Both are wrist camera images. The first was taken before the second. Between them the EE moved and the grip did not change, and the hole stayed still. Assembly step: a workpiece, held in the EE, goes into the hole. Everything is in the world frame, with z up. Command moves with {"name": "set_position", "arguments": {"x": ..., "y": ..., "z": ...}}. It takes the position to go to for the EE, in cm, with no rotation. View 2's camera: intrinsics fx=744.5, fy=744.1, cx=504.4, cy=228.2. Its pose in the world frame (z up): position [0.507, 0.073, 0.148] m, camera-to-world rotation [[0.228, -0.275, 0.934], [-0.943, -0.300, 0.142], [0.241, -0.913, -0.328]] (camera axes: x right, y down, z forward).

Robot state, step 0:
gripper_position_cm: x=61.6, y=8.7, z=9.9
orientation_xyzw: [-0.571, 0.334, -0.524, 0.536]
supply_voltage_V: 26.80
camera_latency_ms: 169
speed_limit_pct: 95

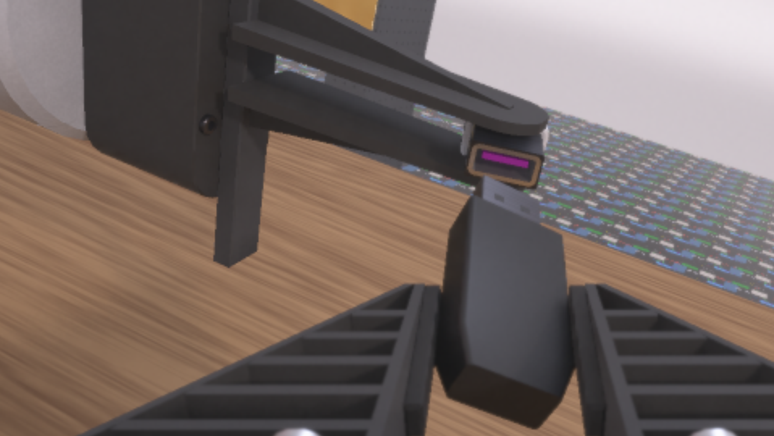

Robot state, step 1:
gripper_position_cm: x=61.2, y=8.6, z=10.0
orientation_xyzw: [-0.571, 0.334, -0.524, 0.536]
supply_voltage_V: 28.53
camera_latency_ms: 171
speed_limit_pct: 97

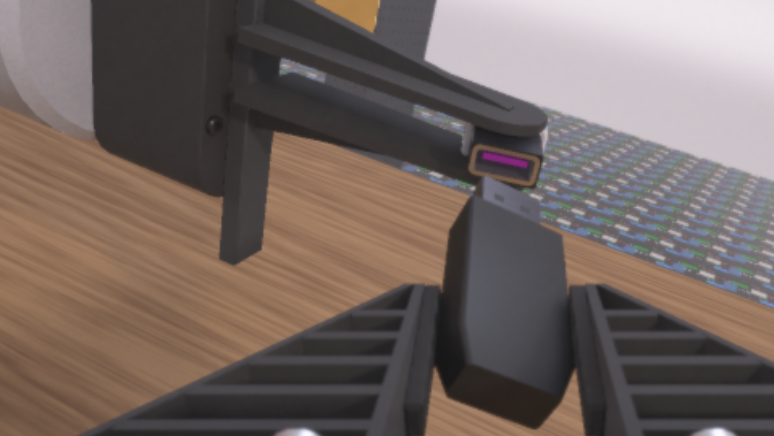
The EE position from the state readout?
x=61.2, y=8.6, z=10.0
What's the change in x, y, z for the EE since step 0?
x=-0.4, y=-0.1, z=0.1
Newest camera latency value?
171 ms
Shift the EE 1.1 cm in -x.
{"name": "set_position", "arguments": {"x": 60.1, "y": 8.6, "z": 10.0}}
